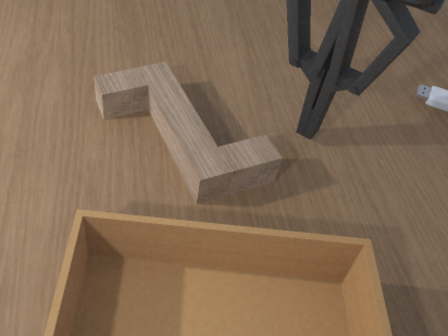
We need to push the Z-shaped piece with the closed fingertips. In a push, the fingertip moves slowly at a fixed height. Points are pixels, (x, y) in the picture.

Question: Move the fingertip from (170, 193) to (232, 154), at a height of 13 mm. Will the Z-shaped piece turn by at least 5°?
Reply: Yes.
